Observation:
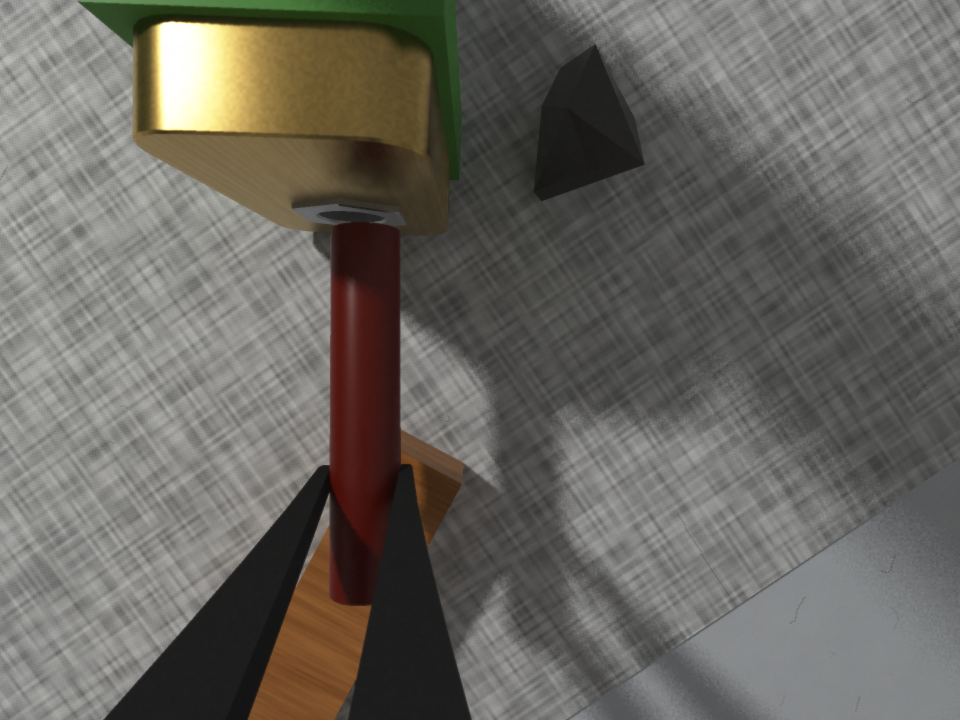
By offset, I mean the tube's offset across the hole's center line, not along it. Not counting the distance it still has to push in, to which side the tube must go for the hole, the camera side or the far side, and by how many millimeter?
To the far side, 11.9 mm.
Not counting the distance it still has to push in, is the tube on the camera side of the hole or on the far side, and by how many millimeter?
On the camera side, 11.9 mm.
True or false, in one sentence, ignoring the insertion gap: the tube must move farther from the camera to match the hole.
True, it must move farther from the camera.
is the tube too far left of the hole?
no
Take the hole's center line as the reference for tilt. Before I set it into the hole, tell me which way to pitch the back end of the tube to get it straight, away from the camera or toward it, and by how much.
Away from the camera by 5.9°
